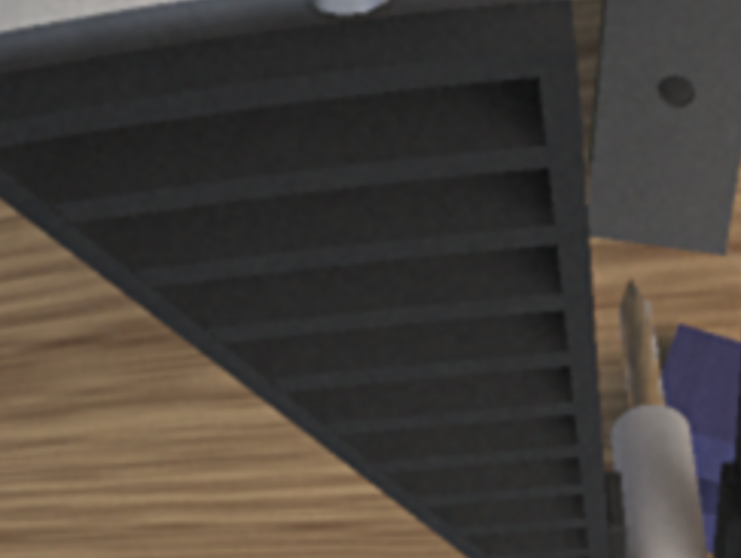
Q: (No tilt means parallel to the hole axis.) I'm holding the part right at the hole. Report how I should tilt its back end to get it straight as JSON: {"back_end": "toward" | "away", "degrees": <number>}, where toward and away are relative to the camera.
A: {"back_end": "away", "degrees": 2}
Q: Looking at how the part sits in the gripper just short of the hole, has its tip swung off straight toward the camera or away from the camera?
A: Its tip has swung 2° away from the camera.
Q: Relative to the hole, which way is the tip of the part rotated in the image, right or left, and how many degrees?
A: Left, 10 degrees
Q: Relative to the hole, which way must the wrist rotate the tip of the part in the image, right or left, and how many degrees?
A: Right, 10 degrees
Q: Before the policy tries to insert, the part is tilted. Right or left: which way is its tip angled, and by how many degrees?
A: Left, 10 degrees
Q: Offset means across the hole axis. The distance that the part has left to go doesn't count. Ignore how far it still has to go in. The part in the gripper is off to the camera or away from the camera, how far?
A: Away from the camera, 1.1 mm.
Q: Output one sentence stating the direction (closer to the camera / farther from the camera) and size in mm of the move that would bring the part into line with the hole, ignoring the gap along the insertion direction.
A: Move it 1.1 mm closer to the camera.
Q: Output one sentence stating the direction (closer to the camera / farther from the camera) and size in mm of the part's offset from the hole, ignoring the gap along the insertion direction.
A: The part is 1.1 mm farther from the camera.
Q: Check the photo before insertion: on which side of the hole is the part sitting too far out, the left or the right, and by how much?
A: The left, 2.8 mm
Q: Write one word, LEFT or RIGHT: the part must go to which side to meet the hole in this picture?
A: RIGHT
